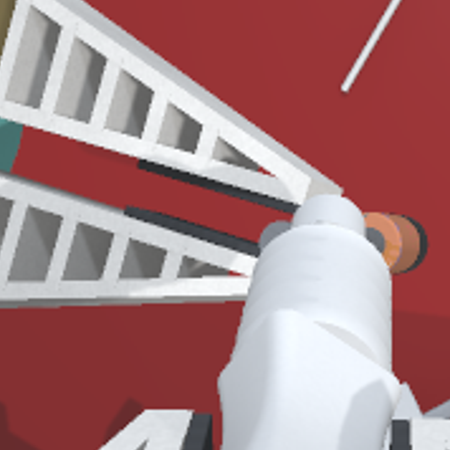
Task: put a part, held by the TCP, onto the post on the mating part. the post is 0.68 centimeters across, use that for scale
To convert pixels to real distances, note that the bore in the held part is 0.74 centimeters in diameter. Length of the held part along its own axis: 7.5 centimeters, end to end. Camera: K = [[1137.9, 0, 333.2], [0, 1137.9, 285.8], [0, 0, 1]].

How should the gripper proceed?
Swing the part's tail end 23 degrees toward the top of the picture and 13 degrees to the far side, pivoting on its leading end. Move the part 2.6 mm toward the bottom of the picture and 8.3 mm to the far side. Then push it straight on.
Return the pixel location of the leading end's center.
[328, 227]
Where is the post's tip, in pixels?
[280, 243]
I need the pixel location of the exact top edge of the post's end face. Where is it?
[281, 221]
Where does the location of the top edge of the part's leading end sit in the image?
[329, 193]
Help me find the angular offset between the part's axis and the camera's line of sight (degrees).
23 degrees
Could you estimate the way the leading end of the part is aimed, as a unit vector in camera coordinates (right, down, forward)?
[0.04, -0.44, 0.90]
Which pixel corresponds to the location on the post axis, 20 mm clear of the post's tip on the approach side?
[236, 242]
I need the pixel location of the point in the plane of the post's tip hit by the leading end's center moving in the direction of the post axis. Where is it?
[333, 228]
